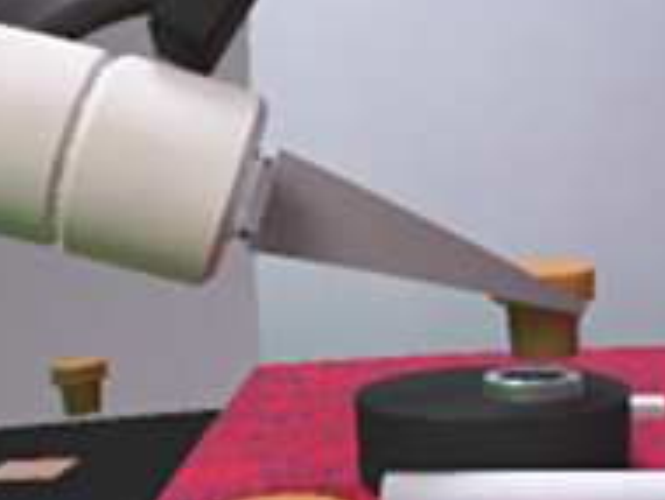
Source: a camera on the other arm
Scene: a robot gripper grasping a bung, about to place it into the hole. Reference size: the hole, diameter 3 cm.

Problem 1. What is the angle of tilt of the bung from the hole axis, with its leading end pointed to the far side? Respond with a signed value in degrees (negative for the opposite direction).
5.6
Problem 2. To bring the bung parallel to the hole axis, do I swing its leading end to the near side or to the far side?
near side
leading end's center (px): (544, 353)
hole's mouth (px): (532, 375)
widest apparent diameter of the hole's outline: 71 px
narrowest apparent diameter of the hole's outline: 13 px
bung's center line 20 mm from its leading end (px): (543, 305)
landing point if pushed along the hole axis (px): (544, 378)
